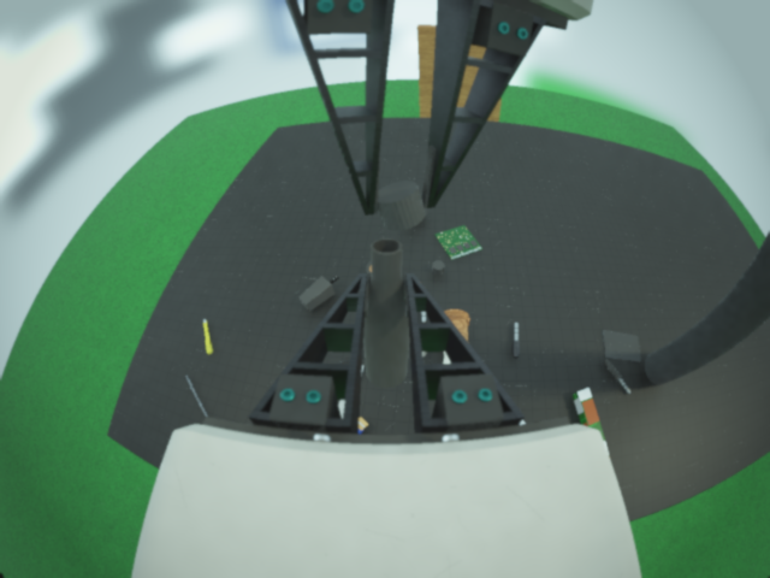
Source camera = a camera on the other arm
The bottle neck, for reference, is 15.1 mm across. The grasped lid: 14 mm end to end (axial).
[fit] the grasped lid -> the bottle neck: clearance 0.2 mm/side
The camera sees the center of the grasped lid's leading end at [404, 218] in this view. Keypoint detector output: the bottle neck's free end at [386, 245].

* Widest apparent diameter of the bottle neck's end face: 32 px
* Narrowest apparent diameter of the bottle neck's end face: 16 px
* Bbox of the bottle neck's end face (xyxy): [370, 238, 402, 253]
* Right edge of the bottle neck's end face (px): [402, 245]
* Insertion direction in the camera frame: [0.00, 0.81, 0.59]
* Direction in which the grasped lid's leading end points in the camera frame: [0.30, 0.71, 0.64]
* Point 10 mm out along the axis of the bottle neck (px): [386, 226]
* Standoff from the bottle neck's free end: 13 mm
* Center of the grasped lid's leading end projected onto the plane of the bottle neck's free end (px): [403, 244]
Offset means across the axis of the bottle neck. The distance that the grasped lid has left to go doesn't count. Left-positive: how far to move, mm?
8 mm
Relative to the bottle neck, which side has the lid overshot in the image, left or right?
Right
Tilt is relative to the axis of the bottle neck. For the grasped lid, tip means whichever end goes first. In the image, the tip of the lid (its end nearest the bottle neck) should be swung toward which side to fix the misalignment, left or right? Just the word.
left
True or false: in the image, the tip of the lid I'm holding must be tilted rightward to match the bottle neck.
False
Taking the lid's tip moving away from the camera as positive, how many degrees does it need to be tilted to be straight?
-7°
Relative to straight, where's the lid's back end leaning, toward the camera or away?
It's leaning toward the camera.
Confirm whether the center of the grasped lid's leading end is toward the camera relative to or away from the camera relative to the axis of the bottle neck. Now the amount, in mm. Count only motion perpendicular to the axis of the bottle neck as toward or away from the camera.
1 mm away
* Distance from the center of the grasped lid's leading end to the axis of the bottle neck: 8 mm
